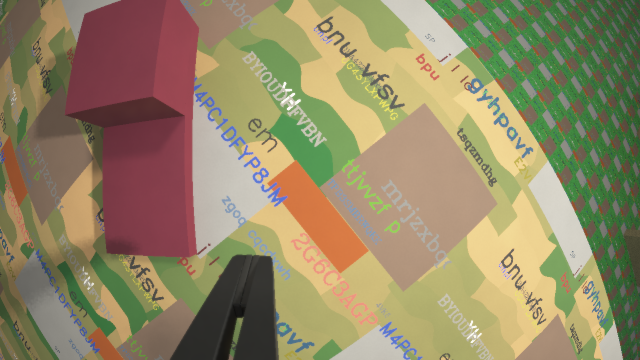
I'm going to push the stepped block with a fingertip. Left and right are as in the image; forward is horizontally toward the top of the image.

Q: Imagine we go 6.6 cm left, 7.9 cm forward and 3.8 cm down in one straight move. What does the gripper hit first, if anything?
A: The stepped block
